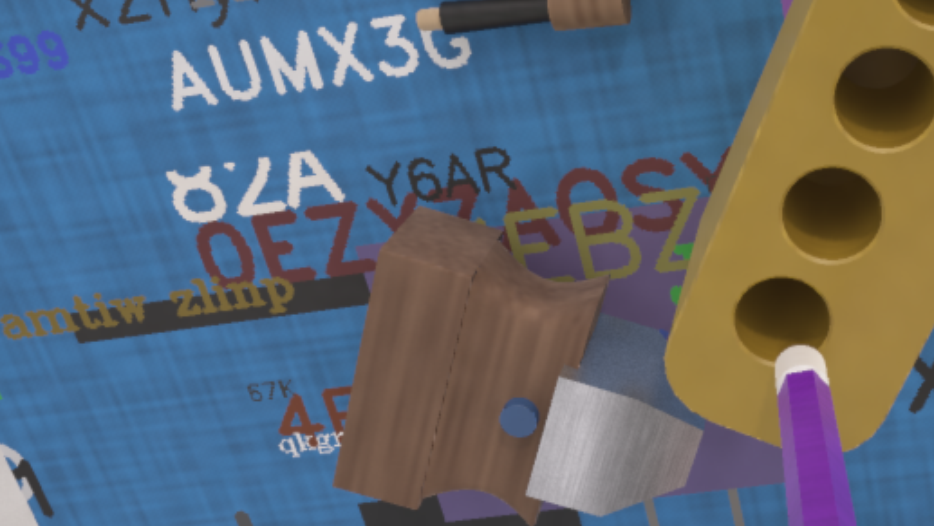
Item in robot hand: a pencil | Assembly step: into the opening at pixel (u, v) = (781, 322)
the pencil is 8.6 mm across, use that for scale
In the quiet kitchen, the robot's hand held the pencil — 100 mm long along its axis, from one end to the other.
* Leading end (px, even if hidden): (799, 366)
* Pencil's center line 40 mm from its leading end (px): (817, 489)
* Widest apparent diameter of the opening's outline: 96 px
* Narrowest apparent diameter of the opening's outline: 85 px
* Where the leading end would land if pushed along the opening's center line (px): (799, 362)
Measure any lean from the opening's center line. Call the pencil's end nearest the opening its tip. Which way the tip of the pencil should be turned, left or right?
It should be turned to the right.
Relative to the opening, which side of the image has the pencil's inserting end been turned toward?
Left
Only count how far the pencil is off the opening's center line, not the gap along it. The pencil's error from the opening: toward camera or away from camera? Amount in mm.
Away from camera, 7.4 mm.
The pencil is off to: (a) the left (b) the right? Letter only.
b
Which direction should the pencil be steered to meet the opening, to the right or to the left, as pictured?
It should be steered to the left.
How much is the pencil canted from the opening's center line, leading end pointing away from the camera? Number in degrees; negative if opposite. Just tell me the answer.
5
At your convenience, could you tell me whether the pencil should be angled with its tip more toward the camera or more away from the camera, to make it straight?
Toward
